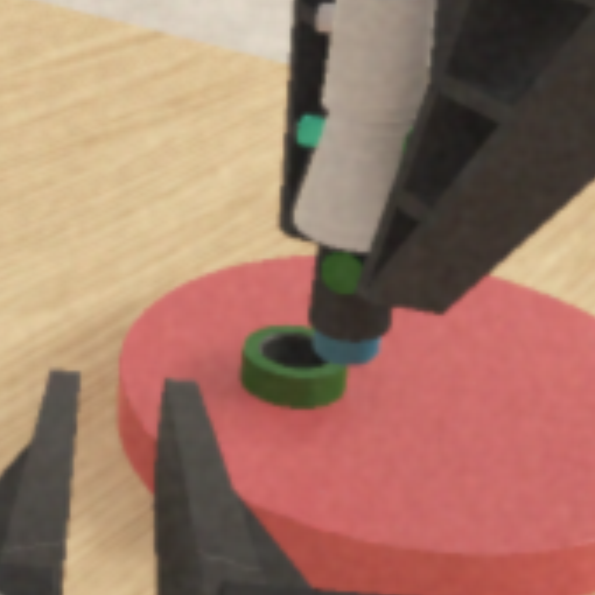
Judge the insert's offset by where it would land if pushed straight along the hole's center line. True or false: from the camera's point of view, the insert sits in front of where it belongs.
True

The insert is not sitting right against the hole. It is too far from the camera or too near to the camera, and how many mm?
Too near to the camera, by 16 mm.

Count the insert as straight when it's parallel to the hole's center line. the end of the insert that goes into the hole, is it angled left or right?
right

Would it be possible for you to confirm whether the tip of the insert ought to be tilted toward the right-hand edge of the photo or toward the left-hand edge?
It ought to be tilted toward the left-hand edge.

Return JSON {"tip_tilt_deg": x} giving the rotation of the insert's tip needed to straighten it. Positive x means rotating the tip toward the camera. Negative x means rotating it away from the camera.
{"tip_tilt_deg": 4}

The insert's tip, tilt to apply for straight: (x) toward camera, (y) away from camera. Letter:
x

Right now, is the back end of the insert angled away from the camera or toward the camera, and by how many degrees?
Toward the camera, 4 degrees

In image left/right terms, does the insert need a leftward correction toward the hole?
Yes
